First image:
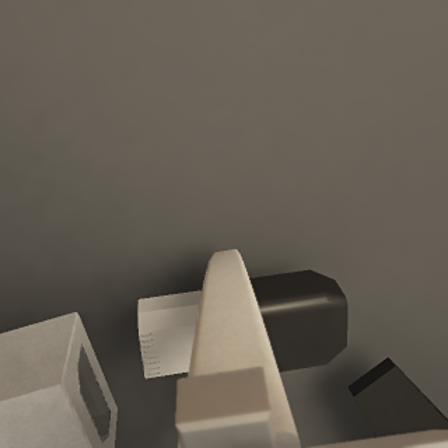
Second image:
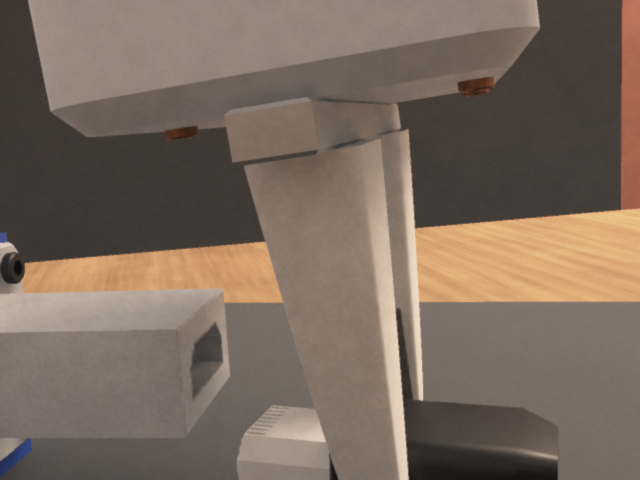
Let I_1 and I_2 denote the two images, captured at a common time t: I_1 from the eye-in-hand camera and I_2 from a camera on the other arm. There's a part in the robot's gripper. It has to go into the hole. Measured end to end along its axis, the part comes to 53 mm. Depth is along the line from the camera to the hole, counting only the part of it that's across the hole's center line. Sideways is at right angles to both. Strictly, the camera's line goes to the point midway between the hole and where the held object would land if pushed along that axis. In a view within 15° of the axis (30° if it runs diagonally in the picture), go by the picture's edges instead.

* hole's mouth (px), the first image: (94, 397)
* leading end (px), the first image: (141, 343)
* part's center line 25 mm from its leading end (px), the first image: (237, 328)
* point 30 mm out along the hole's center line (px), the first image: (225, 358)
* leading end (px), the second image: (258, 440)
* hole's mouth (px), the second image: (207, 356)
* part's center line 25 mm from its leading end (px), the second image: (391, 453)
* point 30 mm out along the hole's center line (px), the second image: (366, 353)
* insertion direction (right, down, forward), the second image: [-0.99, 0.03, 0.13]
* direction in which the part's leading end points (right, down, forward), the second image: [-0.95, -0.01, 0.30]
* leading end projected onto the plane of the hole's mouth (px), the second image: (208, 440)
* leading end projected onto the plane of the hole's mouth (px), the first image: (105, 353)

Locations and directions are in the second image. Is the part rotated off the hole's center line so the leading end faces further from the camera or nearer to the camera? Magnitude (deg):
9 degrees further

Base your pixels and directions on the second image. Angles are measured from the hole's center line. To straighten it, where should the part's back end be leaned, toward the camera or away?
It should be leaned away from the camera.

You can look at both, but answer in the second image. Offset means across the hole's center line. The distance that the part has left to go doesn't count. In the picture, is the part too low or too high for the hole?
It's too low in the picture.

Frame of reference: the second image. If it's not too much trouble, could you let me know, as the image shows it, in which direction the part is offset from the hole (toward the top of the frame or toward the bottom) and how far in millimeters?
Toward the bottom of the frame, 15.5 mm

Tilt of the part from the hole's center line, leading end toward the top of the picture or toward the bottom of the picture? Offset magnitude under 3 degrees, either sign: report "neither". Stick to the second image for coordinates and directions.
up

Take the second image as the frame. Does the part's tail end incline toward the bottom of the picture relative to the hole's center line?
yes

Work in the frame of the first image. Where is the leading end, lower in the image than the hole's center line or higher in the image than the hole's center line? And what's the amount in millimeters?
8.1 mm higher
